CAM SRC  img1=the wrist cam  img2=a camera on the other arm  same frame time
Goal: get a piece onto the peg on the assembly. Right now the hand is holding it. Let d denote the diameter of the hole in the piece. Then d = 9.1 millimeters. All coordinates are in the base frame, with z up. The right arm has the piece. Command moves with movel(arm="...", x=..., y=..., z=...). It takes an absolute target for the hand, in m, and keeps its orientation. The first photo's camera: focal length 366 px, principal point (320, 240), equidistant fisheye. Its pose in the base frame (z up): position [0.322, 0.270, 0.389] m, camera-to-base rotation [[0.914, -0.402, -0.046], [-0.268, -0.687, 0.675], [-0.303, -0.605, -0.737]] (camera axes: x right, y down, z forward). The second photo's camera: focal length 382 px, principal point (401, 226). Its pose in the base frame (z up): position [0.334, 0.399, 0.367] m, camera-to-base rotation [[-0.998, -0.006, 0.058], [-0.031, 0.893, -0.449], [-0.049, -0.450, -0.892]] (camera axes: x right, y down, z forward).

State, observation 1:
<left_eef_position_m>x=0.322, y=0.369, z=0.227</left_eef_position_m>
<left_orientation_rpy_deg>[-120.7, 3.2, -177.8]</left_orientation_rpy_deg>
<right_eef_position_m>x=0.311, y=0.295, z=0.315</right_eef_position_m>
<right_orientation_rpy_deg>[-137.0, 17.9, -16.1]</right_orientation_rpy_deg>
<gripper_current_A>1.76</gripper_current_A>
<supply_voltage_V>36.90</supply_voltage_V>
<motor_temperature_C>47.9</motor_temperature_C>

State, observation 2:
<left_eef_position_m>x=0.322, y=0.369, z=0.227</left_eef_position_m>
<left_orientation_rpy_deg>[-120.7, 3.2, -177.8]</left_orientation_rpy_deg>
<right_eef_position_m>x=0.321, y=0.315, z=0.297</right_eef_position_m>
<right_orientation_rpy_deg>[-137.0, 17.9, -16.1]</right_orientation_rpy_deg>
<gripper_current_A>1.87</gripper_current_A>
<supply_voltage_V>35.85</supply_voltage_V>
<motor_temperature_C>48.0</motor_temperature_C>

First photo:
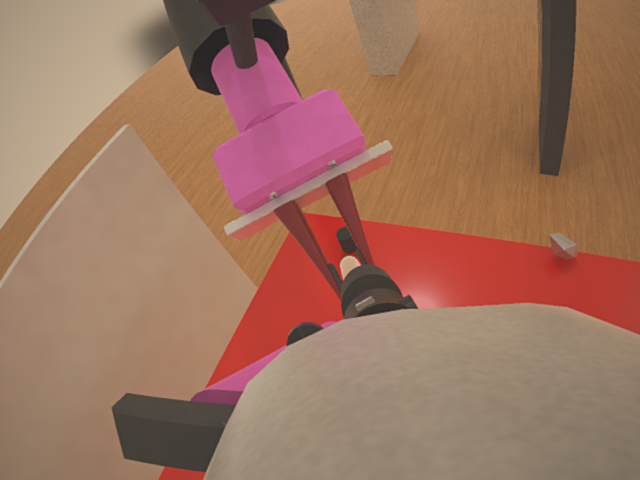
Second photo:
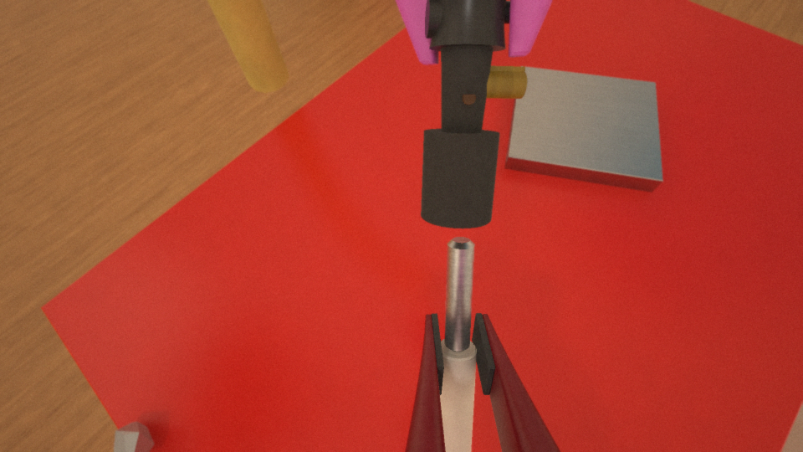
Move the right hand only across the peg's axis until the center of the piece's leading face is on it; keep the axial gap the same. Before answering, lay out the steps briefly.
Now at x=0.321, y=0.315, z=0.297
Move by x=-0.002, y=-0.004, z=-0.004
x: 0.321 - 0.002 = 0.319
y: 0.315 - 0.004 = 0.311
z: 0.297 - 0.004 = 0.293
Final answer: movel(arm="right", x=0.319, y=0.311, z=0.293)
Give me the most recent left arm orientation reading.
[-120.7, 3.2, -177.8]
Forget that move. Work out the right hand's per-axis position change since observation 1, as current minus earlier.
x=0.010, y=0.020, z=-0.018
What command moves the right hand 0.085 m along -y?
movel(arm="right", x=0.321, y=0.230, z=0.297)
